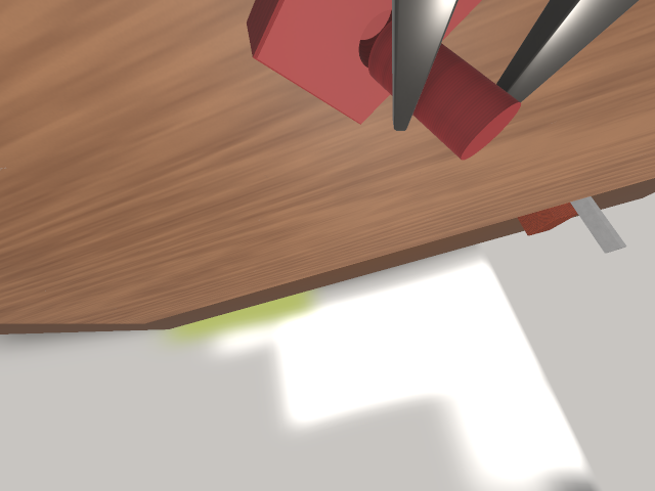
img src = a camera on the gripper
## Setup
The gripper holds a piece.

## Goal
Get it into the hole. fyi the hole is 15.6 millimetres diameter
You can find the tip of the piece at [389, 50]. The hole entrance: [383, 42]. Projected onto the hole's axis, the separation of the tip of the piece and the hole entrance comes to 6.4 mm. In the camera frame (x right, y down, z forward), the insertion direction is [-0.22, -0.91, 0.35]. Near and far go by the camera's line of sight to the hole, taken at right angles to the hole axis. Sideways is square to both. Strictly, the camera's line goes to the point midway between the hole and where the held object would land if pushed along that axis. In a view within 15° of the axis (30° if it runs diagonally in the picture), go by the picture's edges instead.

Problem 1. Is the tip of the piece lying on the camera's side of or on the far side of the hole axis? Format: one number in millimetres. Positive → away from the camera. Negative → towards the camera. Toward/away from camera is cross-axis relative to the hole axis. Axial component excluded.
-1.5

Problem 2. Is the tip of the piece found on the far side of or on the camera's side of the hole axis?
camera's side

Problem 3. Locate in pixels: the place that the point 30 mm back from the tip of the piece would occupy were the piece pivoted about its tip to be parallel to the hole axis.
[428, 128]

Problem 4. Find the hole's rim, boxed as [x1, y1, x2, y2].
[358, 9, 409, 69]

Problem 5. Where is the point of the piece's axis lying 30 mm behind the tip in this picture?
[466, 114]

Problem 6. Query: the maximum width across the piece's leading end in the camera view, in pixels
69 px

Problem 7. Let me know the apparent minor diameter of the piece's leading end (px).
33 px

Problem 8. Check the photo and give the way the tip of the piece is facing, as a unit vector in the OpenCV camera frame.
[-0.56, -0.78, 0.30]

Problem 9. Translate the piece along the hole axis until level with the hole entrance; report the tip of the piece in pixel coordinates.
[383, 37]

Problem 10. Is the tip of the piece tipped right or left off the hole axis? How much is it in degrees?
left, 16 deg

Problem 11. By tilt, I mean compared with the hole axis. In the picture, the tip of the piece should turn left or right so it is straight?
right
